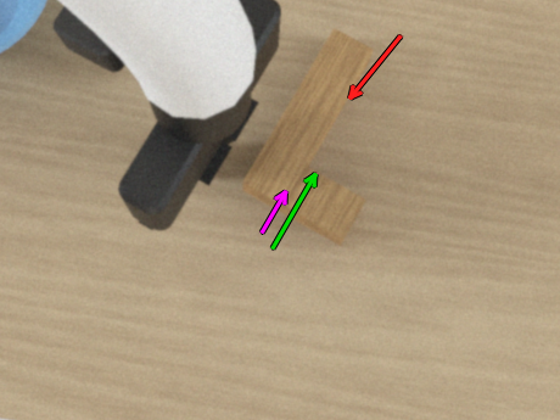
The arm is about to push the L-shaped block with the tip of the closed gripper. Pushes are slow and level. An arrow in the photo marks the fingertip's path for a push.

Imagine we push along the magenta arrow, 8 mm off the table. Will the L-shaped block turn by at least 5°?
No.
